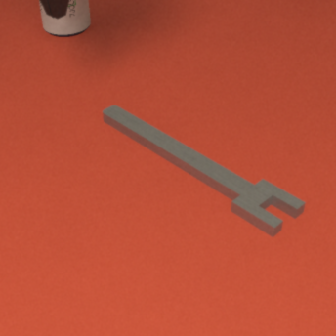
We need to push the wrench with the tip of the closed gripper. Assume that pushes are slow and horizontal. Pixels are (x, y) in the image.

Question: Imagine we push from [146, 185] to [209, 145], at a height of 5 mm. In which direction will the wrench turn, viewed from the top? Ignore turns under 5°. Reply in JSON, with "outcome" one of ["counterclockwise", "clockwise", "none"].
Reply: {"outcome": "clockwise"}
